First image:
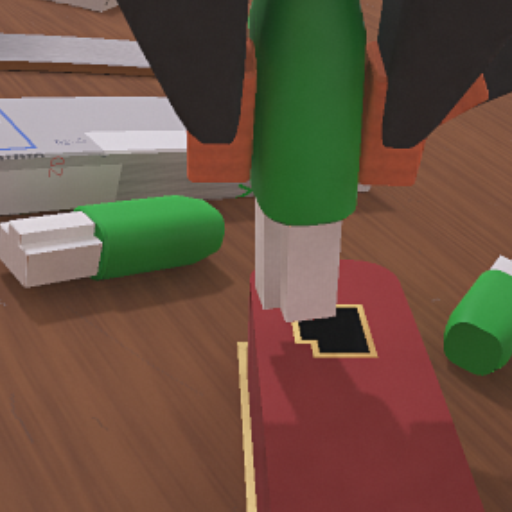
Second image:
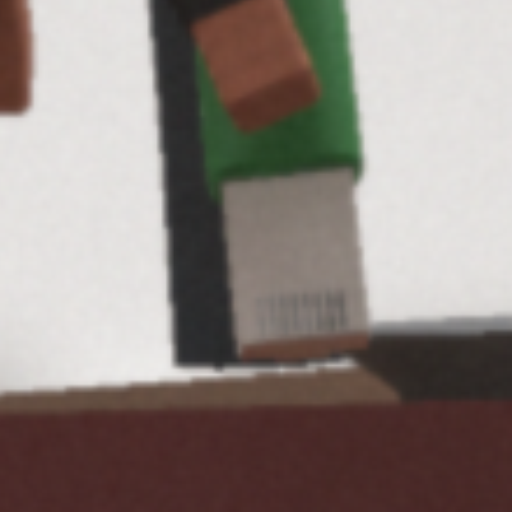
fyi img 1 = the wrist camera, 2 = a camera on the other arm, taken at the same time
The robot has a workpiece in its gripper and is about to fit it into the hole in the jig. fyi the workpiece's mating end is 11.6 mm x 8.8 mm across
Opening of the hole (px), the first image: (339, 329)
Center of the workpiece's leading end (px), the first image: (299, 294)
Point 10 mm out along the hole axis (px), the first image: (345, 268)
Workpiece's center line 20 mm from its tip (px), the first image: (303, 162)
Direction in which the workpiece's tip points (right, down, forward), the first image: [0.04, 0.76, 0.65]
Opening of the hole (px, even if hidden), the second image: (323, 421)
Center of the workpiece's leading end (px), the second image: (303, 346)
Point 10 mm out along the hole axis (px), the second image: (322, 302)
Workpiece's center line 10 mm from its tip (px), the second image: (292, 238)
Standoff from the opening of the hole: 7.3 mm
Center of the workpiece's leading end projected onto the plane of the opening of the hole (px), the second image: (304, 429)
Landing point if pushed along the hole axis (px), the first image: (296, 339)
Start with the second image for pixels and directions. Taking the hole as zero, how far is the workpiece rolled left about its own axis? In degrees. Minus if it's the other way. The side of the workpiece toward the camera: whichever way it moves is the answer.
-9
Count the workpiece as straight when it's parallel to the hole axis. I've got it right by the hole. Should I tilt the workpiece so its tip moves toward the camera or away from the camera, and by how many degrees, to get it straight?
Tip away from the camera, 3°
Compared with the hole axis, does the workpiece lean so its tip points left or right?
Right
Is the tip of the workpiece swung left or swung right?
It's swung right.
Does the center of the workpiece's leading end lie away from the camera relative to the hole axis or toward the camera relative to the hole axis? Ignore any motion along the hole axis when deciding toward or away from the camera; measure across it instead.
Away
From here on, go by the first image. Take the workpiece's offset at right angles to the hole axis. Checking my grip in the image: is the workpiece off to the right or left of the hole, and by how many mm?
Left, 5.9 mm
